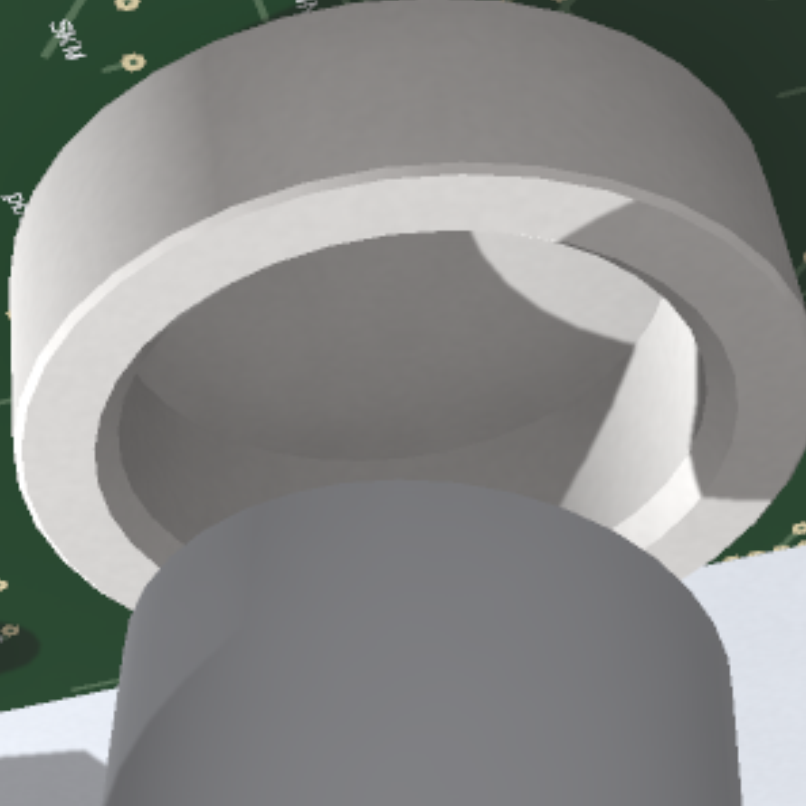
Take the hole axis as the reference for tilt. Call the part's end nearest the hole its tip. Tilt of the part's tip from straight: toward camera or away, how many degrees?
Away, 8°

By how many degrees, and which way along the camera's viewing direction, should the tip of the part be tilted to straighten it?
8° toward the camera

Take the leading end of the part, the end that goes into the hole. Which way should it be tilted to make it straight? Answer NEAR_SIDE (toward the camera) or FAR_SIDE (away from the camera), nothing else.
NEAR_SIDE

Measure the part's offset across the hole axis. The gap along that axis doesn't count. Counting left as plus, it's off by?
1.5 mm

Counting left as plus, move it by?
-1.5 mm

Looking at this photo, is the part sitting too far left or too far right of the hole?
It's sitting too far left.

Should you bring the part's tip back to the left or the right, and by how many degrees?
The left, 8°

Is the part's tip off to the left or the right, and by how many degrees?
The right, 8°

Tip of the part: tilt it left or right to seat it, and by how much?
Left by 8°

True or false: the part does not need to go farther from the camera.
True
